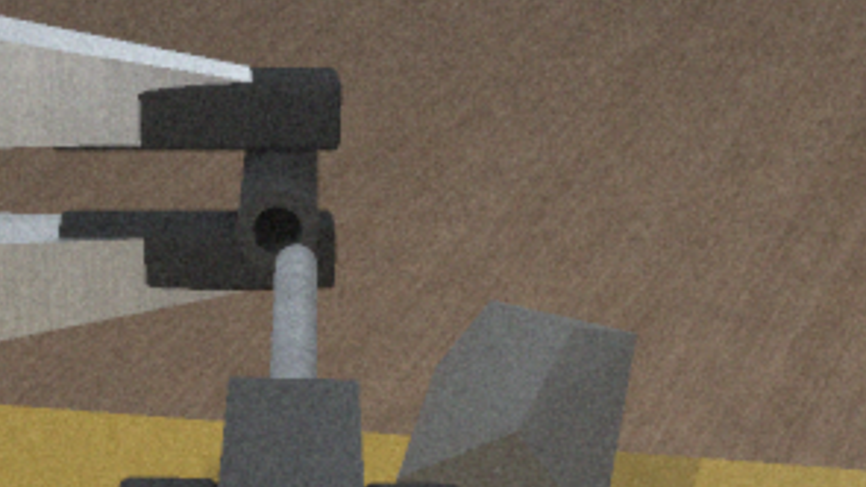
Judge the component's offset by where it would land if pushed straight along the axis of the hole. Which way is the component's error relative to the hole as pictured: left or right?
Right
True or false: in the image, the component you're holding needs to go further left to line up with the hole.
True
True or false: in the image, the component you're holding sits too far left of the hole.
False
